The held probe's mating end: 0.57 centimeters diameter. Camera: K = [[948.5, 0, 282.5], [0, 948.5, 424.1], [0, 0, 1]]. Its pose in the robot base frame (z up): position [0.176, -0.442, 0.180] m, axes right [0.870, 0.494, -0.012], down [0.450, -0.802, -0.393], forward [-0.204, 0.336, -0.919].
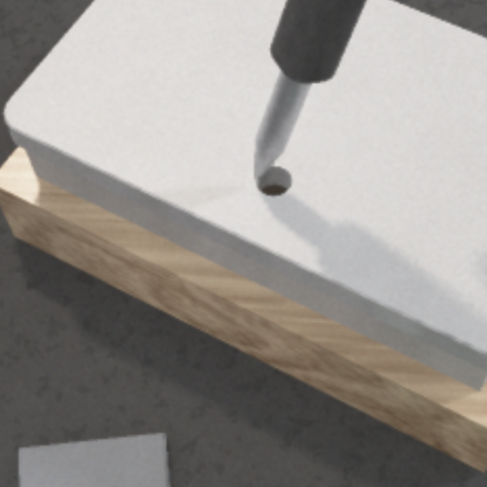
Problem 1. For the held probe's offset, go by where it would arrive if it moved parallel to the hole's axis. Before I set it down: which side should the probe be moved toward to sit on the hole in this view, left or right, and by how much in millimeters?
Right, 3.2 millimeters

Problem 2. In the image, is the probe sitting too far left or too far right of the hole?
Left

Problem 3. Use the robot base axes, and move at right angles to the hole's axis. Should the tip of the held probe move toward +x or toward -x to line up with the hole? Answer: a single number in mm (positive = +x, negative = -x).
2.4

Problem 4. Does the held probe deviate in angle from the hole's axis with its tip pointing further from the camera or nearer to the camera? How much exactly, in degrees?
nearer, 8°

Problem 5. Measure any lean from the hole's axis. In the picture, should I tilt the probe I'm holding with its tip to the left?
No

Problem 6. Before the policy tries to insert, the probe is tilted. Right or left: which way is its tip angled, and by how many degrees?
Left, 19 degrees

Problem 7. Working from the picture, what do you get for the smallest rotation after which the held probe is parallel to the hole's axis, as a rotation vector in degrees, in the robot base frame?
[17, -12, 0]

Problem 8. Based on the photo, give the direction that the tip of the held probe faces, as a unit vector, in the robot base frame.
[-0.20, -0.29, -0.94]

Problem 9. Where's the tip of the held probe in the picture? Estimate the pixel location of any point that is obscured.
(256, 178)

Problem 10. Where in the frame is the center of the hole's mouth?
(273, 180)

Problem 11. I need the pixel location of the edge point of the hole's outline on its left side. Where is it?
(255, 181)

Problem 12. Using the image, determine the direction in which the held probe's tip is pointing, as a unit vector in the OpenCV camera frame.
[-0.30, 0.51, 0.80]

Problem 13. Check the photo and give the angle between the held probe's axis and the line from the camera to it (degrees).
49°

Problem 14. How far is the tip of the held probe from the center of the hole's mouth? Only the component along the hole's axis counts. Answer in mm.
1.5 mm

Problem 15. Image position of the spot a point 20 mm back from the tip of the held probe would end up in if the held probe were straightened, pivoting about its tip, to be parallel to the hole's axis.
(251, 101)

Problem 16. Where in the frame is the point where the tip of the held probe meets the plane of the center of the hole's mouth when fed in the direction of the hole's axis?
(256, 183)
